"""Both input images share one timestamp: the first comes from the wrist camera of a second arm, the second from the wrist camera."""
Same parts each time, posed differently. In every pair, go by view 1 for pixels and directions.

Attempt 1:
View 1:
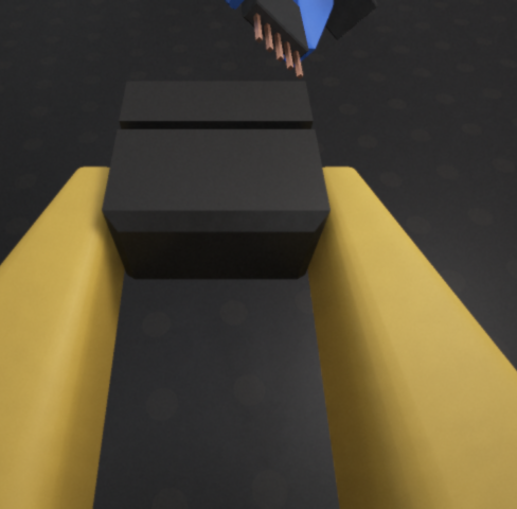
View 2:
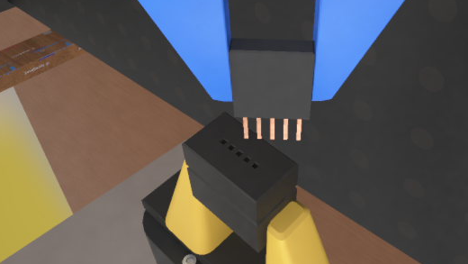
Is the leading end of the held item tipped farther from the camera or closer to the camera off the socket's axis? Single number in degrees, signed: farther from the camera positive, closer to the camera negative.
0
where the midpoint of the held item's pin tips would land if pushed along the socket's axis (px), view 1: (289, 118)
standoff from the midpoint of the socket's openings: 15 mm

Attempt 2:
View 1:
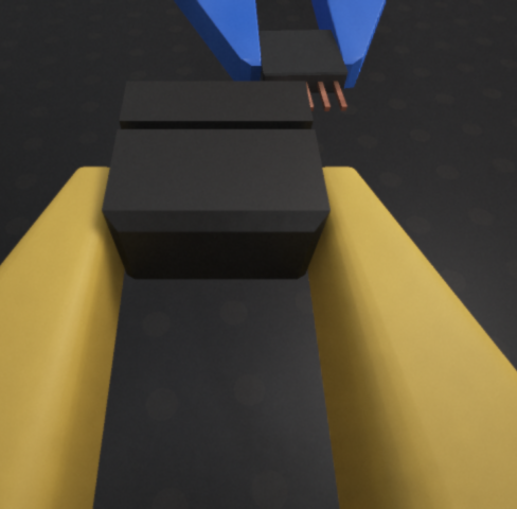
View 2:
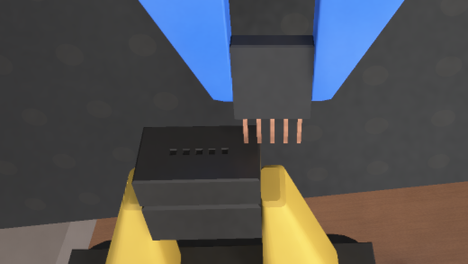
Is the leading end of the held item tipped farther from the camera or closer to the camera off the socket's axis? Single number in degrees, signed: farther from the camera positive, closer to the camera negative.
-6
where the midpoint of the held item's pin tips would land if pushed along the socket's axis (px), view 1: (313, 121)
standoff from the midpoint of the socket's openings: 3 mm

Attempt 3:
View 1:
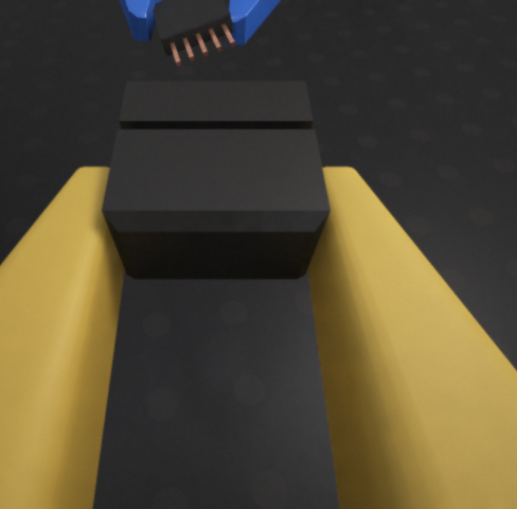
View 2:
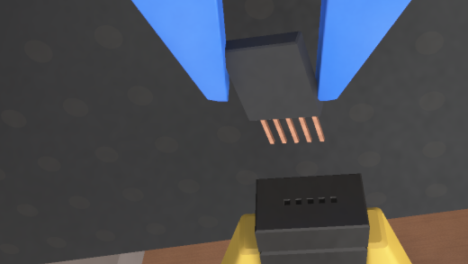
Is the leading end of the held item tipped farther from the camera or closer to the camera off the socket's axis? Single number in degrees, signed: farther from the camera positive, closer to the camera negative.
-6
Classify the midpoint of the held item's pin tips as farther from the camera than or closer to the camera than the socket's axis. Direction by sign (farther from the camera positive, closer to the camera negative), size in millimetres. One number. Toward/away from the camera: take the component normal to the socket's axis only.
1
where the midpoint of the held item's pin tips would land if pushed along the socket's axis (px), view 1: (203, 126)
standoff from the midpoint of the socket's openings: 19 mm

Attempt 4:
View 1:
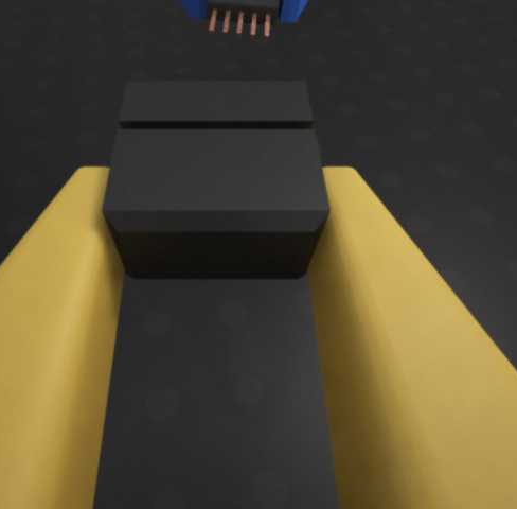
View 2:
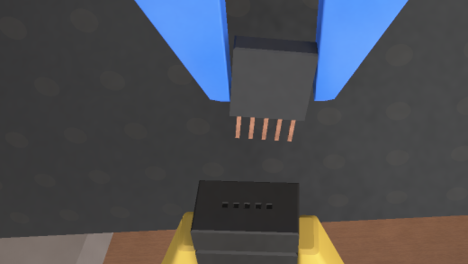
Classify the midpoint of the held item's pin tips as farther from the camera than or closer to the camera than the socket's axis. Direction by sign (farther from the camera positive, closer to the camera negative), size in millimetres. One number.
0
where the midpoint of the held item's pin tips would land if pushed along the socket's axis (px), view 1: (243, 122)
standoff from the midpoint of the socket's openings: 24 mm

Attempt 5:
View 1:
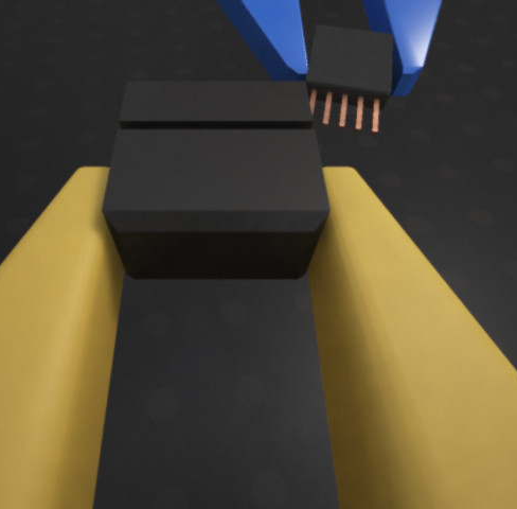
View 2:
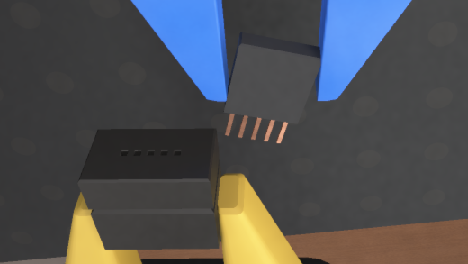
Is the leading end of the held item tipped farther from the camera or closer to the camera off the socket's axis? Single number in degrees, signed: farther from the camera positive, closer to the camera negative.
0
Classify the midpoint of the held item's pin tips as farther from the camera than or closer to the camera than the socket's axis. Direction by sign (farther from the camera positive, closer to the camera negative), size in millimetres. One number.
7
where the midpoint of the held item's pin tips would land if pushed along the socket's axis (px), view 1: (342, 134)
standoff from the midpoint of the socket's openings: 1 mm

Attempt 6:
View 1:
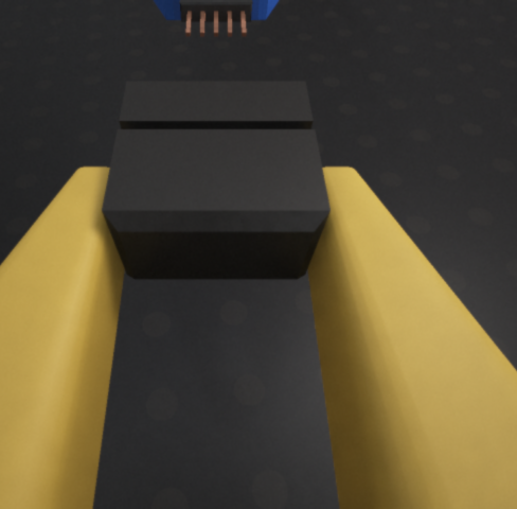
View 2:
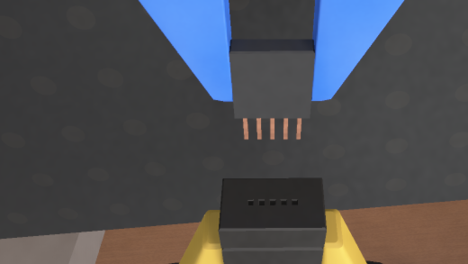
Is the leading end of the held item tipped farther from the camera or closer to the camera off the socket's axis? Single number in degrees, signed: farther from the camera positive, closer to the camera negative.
0
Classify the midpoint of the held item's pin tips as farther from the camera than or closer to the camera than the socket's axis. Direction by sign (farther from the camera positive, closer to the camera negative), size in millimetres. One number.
0
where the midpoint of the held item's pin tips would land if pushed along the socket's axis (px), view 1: (216, 121)
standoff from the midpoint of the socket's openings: 24 mm
